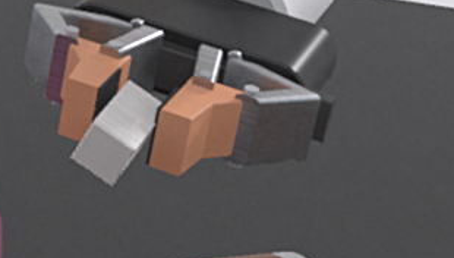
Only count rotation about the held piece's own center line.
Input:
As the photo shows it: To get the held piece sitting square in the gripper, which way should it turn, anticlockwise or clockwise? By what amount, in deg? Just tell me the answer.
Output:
Anticlockwise, 19°
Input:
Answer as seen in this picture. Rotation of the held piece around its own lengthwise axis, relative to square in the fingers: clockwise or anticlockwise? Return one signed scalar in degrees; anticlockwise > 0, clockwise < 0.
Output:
-19
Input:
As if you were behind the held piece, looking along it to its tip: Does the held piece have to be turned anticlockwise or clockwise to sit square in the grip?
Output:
Clockwise
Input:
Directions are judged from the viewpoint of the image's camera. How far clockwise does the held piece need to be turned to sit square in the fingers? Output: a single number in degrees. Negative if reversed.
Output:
-19
